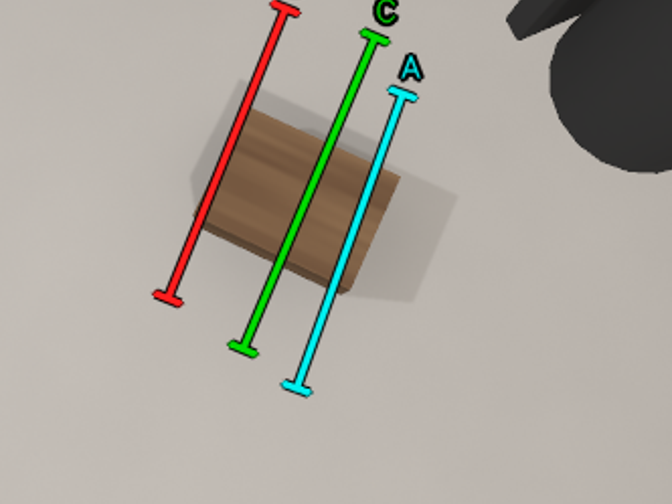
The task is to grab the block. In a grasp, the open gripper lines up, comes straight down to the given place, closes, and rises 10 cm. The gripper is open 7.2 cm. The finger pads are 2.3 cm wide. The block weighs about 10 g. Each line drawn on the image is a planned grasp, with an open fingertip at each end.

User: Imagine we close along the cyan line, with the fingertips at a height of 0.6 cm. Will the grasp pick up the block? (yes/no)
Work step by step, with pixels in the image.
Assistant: Open fingertips: (296, 388) and (402, 93)
Way in: clear.
The fingers overlap it by 1.1 cm from their tips.
Width at the pads: 2.7 cm
Once gripped, the pads press on it head-on.
Weight: about 10 g
Center of mass: (295, 202), 1.3 cm horizontally from the middle of where it's gripped
The pads can hold that.
Answer: yes
